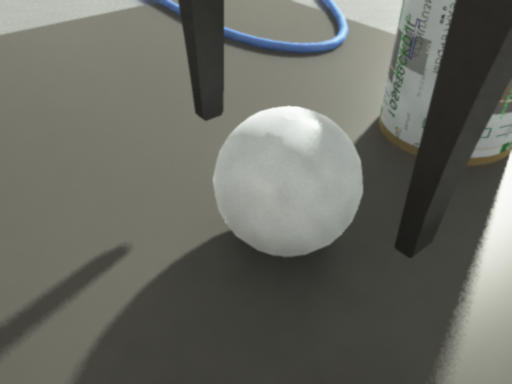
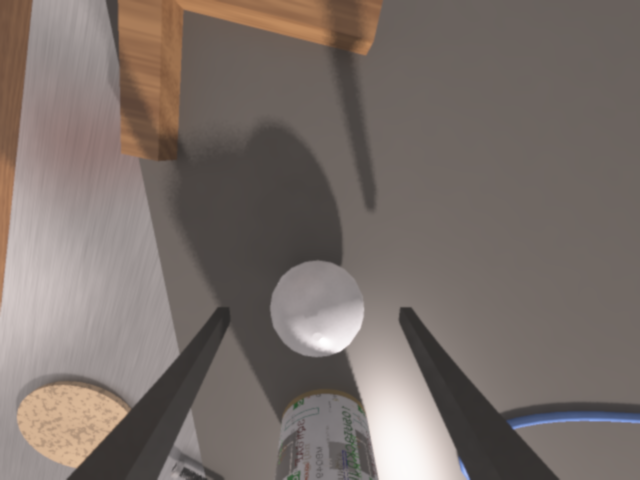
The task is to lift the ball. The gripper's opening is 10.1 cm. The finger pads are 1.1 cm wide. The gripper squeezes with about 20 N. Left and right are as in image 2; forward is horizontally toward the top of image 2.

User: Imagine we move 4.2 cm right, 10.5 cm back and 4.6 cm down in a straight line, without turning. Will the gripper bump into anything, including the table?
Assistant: Yes
